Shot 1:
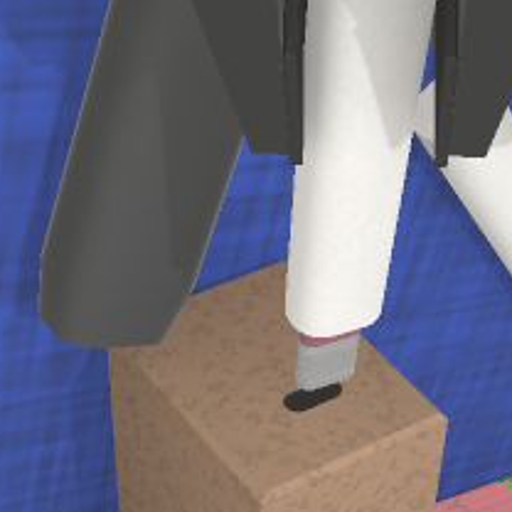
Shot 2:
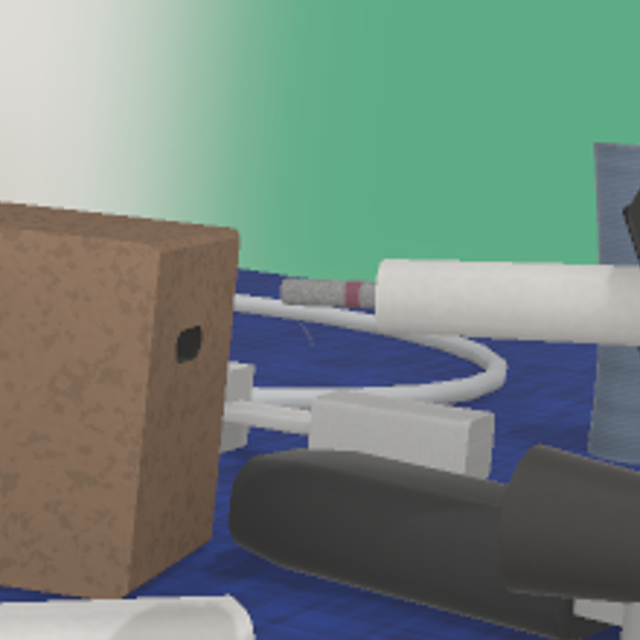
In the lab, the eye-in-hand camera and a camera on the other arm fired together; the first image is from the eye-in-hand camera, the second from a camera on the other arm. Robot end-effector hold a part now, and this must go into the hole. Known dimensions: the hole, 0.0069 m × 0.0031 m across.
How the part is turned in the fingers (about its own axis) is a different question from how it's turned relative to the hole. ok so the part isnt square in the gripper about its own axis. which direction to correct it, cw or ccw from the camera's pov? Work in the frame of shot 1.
cw

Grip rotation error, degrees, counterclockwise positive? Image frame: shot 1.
+28.9°

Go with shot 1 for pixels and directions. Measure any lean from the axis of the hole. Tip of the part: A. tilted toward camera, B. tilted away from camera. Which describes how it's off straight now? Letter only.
B

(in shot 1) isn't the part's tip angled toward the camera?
no

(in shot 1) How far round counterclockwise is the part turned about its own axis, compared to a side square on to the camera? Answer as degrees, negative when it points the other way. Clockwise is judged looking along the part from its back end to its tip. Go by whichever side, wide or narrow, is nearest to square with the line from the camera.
32.5

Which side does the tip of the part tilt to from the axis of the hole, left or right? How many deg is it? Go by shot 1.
2.3 deg left

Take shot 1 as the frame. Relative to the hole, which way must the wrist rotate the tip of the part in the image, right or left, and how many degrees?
Right, 2.3 degrees

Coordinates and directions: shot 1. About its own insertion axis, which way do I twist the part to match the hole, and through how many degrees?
Counterclockwise, through 7.2 degrees.

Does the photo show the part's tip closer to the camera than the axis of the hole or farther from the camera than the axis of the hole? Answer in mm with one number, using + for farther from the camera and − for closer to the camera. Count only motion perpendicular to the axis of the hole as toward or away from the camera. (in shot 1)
-6.1
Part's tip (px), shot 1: [324, 376]
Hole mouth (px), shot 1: [312, 395]
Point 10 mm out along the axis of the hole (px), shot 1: [317, 321]
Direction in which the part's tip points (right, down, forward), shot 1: [-0.10, 0.60, 0.79]
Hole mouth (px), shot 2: [189, 344]
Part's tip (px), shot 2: [289, 292]
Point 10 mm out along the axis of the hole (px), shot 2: [295, 357]
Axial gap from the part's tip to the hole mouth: 8.1 mm
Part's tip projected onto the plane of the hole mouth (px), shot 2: [205, 282]
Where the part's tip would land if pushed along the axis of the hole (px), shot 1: [320, 436]

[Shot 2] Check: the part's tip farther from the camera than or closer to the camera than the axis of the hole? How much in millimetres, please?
2.0 mm farther

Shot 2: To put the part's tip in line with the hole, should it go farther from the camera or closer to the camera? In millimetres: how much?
2.0 mm closer

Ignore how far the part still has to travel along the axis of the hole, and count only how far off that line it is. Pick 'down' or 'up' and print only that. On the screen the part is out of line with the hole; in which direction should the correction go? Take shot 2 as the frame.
down

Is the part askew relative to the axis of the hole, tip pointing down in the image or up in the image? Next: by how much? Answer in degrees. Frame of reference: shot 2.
4.2 deg down

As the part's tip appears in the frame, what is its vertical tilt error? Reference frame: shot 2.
Tip tilted down
